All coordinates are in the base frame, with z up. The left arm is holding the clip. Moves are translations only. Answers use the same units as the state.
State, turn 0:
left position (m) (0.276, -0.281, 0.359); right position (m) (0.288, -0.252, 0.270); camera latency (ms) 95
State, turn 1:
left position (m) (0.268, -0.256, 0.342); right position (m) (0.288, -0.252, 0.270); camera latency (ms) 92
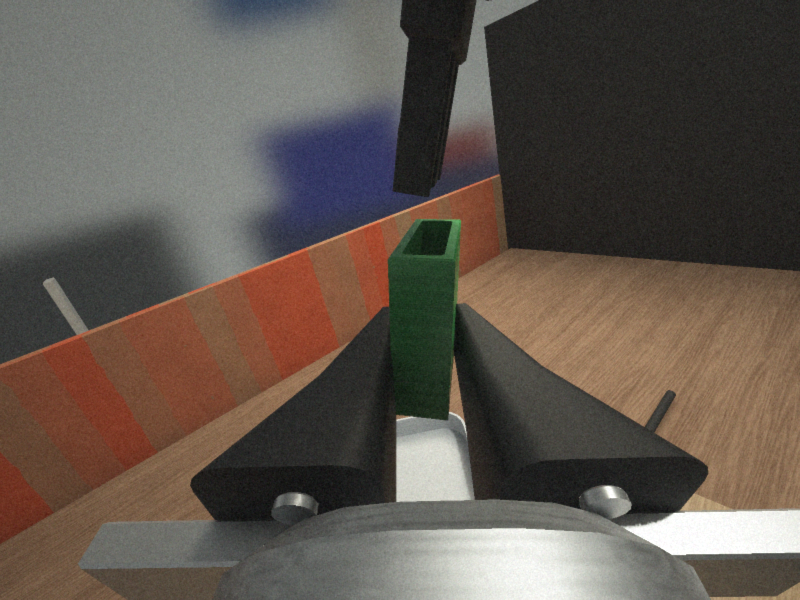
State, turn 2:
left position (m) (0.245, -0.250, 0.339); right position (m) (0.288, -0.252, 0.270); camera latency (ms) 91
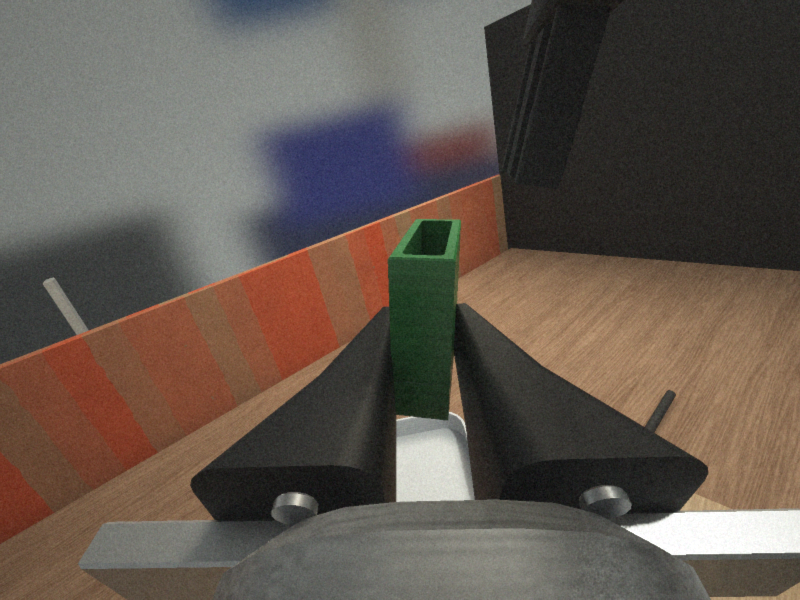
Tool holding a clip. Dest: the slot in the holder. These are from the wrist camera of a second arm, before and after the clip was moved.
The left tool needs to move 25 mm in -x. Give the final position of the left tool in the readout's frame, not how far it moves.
(0.220, -0.250, 0.339)
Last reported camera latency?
91 ms
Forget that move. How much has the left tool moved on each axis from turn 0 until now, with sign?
(-0.031, 0.031, -0.020)
